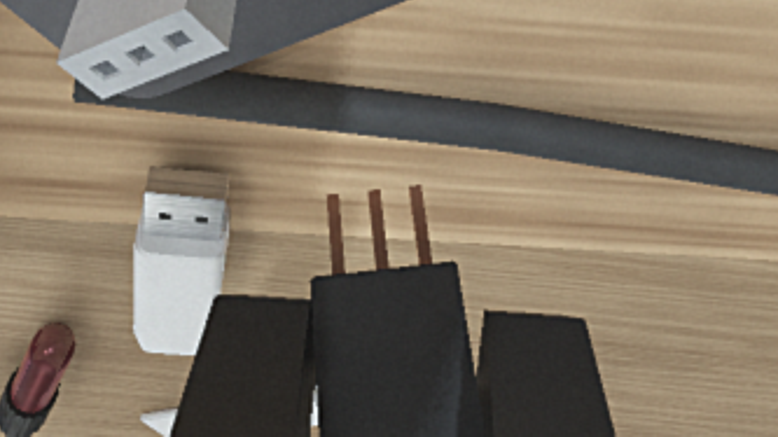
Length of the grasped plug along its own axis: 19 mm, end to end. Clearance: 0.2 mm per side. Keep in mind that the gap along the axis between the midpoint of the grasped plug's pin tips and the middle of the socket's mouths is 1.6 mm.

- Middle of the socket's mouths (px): (141, 56)
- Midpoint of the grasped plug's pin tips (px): (373, 191)
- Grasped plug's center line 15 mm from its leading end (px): (397, 403)
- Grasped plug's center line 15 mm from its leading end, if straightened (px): (374, 393)
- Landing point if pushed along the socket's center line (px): (373, 174)
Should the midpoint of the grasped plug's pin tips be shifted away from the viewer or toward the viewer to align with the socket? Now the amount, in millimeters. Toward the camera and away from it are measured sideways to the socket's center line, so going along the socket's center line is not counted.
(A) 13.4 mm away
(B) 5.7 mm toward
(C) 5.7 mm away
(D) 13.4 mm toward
D
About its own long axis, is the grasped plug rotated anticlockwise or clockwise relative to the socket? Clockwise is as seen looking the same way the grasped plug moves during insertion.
Clockwise
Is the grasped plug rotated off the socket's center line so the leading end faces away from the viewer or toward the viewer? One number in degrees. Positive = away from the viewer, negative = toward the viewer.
-10
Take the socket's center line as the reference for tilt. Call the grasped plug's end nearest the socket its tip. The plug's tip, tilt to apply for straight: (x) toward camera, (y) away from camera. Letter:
y
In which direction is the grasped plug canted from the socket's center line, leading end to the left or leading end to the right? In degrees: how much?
Left, 8°
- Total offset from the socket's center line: 23.7 mm
